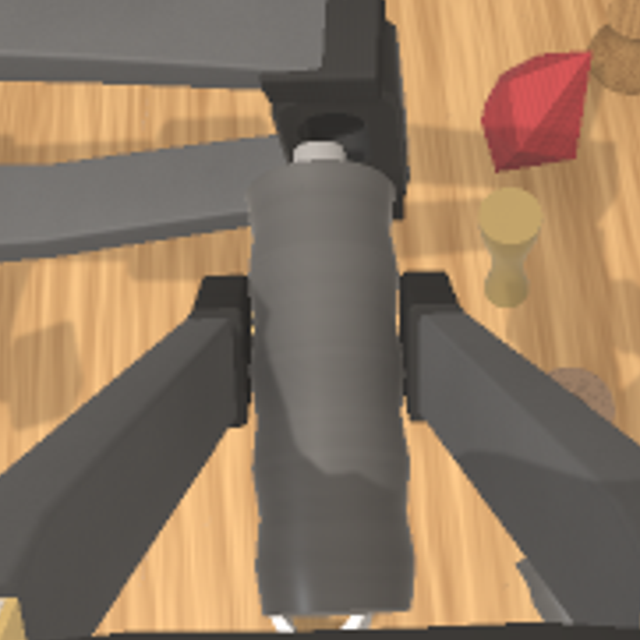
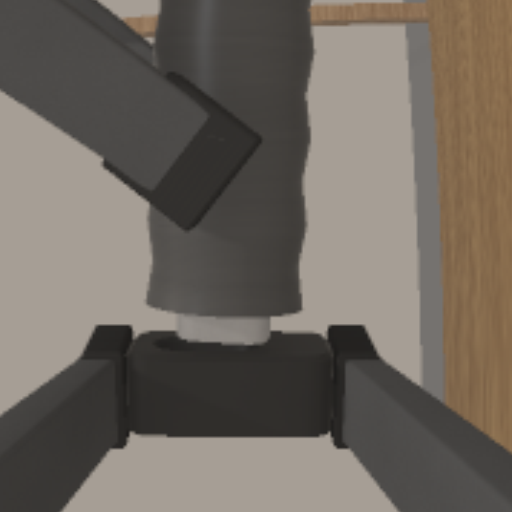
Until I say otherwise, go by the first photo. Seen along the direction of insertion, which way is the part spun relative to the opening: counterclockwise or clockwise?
It's spun clockwise.

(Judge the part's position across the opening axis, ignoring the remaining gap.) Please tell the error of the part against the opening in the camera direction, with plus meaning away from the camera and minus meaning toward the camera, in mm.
+3.6 mm

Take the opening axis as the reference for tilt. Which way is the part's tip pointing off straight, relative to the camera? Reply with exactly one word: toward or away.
toward

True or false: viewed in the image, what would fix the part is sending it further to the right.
True

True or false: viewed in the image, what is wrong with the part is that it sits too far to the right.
False

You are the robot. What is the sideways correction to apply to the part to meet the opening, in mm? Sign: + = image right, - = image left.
+3.1 mm
